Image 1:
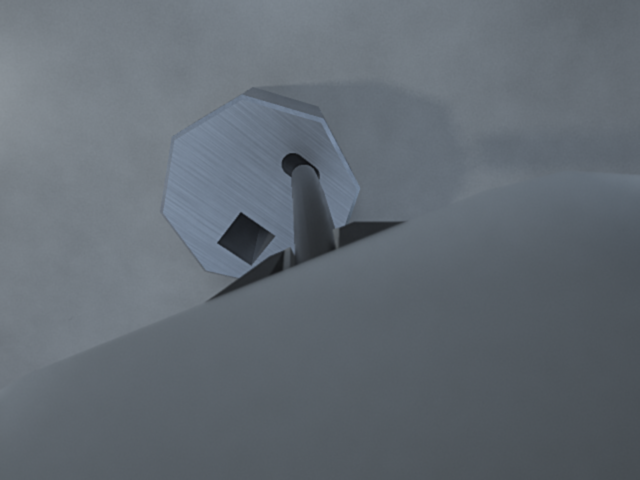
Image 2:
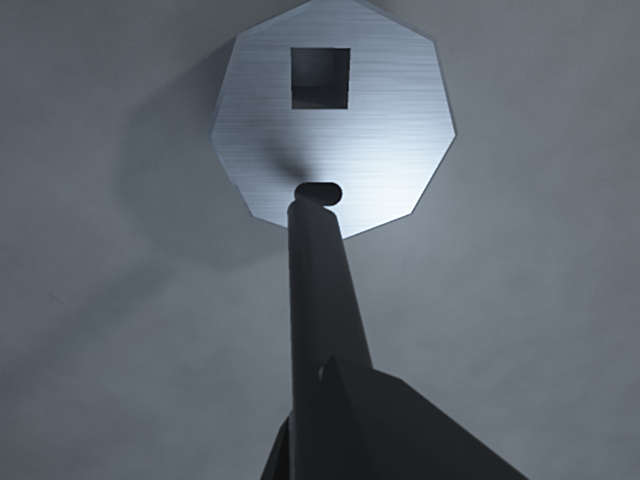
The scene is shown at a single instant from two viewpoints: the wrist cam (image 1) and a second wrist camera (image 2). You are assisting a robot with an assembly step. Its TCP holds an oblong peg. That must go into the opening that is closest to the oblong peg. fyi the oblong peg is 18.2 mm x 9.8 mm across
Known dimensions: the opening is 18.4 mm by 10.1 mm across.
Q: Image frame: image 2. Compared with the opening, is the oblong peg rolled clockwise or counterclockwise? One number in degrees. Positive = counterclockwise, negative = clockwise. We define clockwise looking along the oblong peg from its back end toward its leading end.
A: -28
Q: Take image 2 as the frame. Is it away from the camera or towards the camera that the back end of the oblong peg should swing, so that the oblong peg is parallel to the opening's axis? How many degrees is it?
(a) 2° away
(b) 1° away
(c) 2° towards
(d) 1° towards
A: c
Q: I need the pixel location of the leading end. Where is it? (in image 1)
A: (308, 186)
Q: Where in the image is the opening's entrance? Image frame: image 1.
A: (300, 170)
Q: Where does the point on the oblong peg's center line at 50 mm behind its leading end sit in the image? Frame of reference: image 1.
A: (316, 231)
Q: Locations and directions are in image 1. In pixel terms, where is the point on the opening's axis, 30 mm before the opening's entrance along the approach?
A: (301, 190)
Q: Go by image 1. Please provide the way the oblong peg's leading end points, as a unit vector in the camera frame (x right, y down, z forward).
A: [-0.07, -0.37, 0.93]
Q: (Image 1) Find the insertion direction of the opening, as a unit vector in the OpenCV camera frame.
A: [-0.05, -0.39, 0.92]
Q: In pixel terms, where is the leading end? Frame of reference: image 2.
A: (312, 216)
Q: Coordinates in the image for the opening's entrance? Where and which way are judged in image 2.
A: (318, 194)
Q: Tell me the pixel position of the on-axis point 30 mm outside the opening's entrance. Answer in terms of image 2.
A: (325, 231)
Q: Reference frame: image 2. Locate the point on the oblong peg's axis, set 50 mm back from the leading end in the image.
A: (326, 315)
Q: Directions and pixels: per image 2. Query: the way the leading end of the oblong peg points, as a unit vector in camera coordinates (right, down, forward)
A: [-0.08, -0.51, 0.85]
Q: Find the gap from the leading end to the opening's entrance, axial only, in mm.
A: 19 mm
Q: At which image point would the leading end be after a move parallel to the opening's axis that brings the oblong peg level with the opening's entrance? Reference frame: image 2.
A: (309, 195)
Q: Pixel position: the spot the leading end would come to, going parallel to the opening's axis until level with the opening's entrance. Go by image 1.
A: (307, 174)
